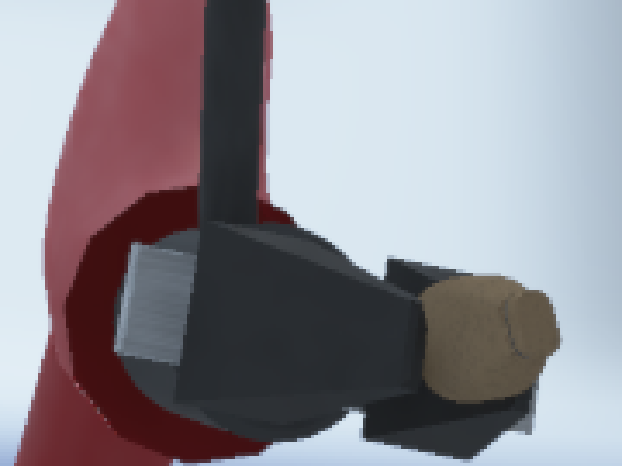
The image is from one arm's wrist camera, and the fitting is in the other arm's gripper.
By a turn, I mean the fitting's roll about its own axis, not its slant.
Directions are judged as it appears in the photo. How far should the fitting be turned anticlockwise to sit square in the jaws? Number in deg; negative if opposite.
-19
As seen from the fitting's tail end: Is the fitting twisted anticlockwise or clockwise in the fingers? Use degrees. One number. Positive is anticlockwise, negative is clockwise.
-19
